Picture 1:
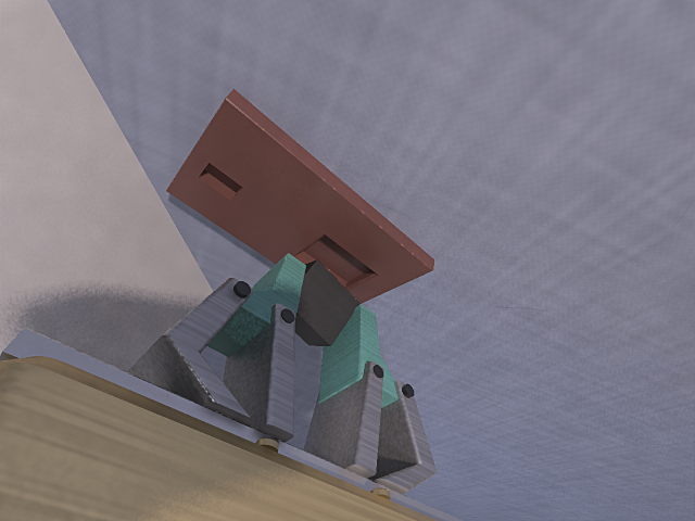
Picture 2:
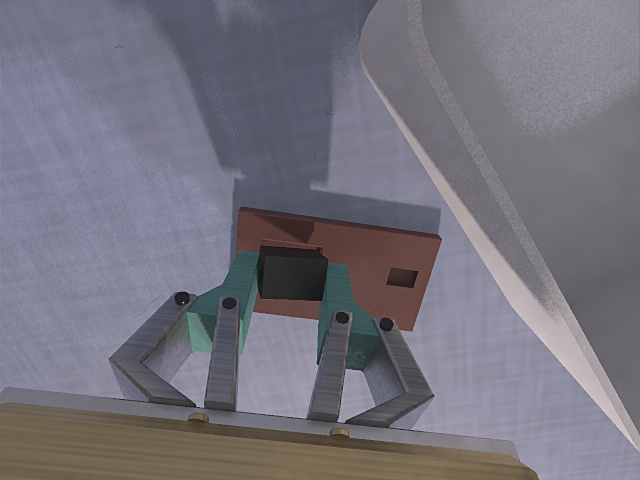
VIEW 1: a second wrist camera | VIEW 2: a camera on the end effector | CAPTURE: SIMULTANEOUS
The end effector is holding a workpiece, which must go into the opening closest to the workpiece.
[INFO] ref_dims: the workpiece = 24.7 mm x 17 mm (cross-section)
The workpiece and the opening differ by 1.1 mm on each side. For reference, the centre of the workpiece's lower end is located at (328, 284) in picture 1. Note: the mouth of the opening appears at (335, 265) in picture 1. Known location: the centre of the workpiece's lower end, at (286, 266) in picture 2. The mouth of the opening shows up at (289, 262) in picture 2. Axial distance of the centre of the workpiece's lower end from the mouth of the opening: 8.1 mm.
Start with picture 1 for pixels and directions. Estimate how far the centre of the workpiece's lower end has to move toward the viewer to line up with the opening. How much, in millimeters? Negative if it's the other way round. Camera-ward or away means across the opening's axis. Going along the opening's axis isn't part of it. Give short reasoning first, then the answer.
Picture 1: leading end at (328, 284), opening at (335, 265)
Picture 2: leading end at (286, 266), opening at (289, 262)
Let g be the gap along the axis, d the offset away from picture 1's camera, and s the offset to the right in picture 1
s ≈ -0.5 mm
In picture 1 it looks 8.1 mm out along the axis: 0.79 g + 0.62 d = 8.1
In picture 2 it looks 1.6 mm out along the axis: 0.47 g - 0.76 d + 0.45 s = 1.6
Solving: g = 8.2 mm, d = 2.7 mm
Final answer: +2.7

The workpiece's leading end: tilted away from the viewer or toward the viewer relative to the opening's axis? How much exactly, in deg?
Toward, 8°

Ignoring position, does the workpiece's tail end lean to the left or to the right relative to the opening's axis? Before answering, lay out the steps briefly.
Leading end at (328, 284)
20 mm back along its center line: (299, 322)
If it were straight, that would be at (315, 327)
The difference has a component of 17.1 px to the left
At about 2.7 px/mm, that's 17.1 / 2.7 = 6.3 mm
Its tail end leans asin(6.3 / 20) = 18° that way, so its leading end points to the right
Final answer: Left
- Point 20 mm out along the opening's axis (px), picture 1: (323, 305)
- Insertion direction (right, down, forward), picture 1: [0.21, -0.74, 0.64]
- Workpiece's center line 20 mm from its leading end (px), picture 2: (294, 278)
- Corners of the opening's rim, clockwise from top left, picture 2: (262, 240), (320, 248), (314, 284), (258, 276)
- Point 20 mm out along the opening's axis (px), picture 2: (285, 285)
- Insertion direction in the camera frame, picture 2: [0.00, -0.41, 0.91]
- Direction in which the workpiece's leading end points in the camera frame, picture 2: [-0.25, -0.16, 0.95]
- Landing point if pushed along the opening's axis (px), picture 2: (287, 257)
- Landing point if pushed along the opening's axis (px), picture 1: (333, 269)
